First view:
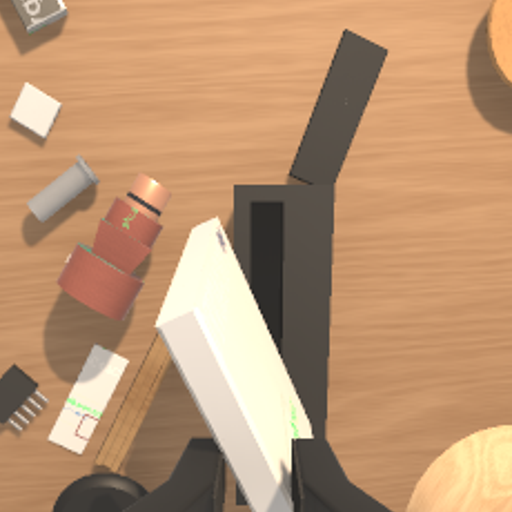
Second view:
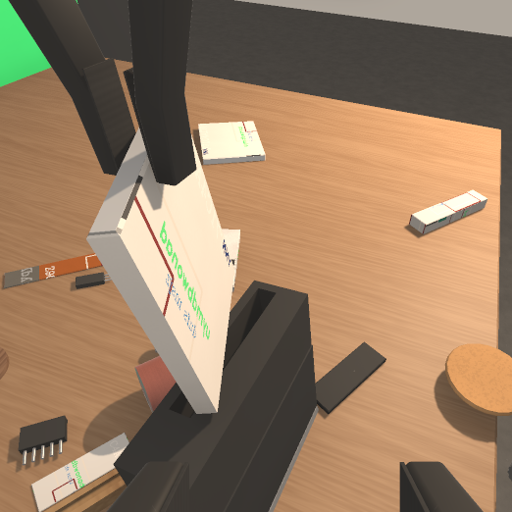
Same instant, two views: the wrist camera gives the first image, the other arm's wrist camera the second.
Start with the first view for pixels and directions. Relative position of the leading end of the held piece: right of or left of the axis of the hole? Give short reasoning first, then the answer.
Leading end at (255, 331), hole at (266, 324)
Gap along the axis ≈ 6.9 mm
Pushed straight in, it lands at (255, 328)
Its miss has a component of 11.0 px left
Scale that way ≈ 2.81 px/mm
Offset = 11.0 / 2.81 = 3.9 mm
Answer: Left
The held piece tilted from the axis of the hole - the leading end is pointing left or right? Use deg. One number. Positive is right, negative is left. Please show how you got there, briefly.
Leading end at (255, 331)
50 mm back along its center line: (257, 386)
If it were straight, that would be at (254, 360)
The difference has a component of 3.3 px right
At about 3.57 px/mm, that's 3.3 / 3.57 = 0.9 mm
Its tail end leans asin(0.9 / 50) = 1° that way, so its leading end points left
Answer: -1
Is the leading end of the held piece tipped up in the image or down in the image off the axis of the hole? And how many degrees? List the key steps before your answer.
Leading end at (255, 331)
50 mm back along its center line: (257, 386)
If it were straight, that would be at (254, 360)
The difference has a component of 26.5 px down in the image
At about 3.5 px/mm, that's 26.5 / 3.5 = 7.6 mm
Its tail end leans asin(7.6 / 50) = 9° that way, so its leading end points up in the image
Answer: 9 deg up
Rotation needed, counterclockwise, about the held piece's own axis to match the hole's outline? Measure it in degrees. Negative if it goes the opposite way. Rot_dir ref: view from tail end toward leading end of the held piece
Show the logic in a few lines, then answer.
Across its leading end, its midline runs from (245, 335) to (264, 327)
Matched to the hole, that would run from (244, 331) to (265, 331)
So it's rolled about 24° counterclockwise
Answer: -24
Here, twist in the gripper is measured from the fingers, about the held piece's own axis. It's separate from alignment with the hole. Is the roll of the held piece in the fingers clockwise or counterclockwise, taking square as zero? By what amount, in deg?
24 deg counterclockwise
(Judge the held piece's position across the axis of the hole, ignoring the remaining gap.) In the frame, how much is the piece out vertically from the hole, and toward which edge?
1.4 mm, toward the bottom edge
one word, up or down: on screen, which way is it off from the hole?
down
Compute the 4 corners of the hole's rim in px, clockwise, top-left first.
(250, 201), (284, 201), (280, 435), (250, 435)
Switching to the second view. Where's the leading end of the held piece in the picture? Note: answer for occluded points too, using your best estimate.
(218, 334)
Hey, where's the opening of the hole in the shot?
(229, 343)
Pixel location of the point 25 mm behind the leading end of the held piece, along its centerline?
(205, 302)
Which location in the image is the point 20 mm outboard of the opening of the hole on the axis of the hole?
(222, 315)
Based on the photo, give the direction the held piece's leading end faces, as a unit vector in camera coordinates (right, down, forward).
[0.12, 0.70, 0.70]
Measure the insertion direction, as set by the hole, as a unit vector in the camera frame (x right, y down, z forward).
[0.07, 0.80, 0.60]
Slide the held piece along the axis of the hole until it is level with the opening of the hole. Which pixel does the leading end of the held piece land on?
(221, 343)
